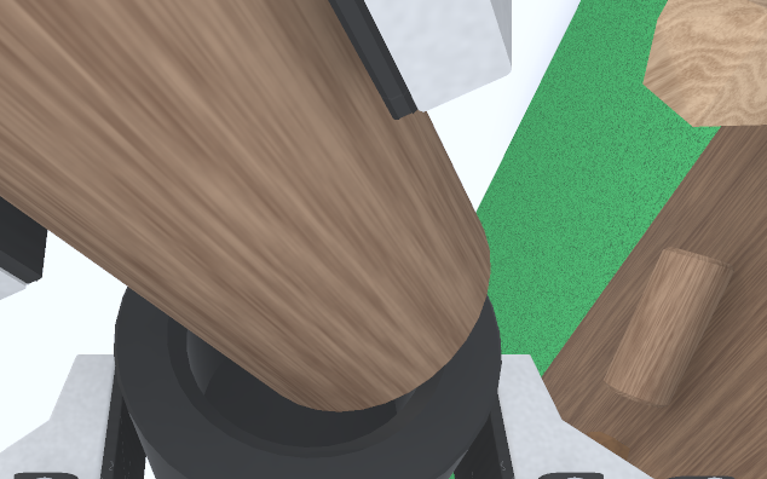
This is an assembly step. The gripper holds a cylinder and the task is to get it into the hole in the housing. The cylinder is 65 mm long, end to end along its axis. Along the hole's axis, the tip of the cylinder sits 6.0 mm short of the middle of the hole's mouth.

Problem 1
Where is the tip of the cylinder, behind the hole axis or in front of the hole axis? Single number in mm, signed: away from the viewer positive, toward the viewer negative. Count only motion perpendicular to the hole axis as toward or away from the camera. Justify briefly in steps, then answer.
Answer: Tip at (363, 295), hole at (307, 326)
Gap along the axis ≈ 6.0 mm
Pushed straight in, it lands at (357, 325)
Its miss has a component of 8.4 px away from the viewer
Scale that way ≈ 7.41 px/mm
Offset = 8.4 / 7.41 = 1.1 mm
=> 1.1

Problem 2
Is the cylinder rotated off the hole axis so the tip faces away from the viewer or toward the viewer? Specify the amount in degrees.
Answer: away, 9 degrees

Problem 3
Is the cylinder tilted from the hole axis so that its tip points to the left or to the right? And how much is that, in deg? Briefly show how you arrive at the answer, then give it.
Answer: Tip at (363, 295)
30 mm back along its center line: (202, 107)
If it were straight, that would be at (416, 43)
The difference has a component of 204.2 px to the left
At about 14.11 px/mm, that's 204.2 / 14.11 = 14.5 mm
Its rear end leans asin(14.5 / 30) = 29° that way, so its tip points to the right
=> right, 29 degrees

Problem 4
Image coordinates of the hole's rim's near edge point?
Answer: (287, 437)

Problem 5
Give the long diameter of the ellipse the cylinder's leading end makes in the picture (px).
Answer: 224 px

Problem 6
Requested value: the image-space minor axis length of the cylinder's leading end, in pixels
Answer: 177 px

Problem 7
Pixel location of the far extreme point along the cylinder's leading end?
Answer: (368, 204)

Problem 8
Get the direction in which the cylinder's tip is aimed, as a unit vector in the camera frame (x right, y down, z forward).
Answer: [0.50, 0.38, 0.78]

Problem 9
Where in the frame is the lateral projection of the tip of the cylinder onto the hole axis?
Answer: (309, 296)
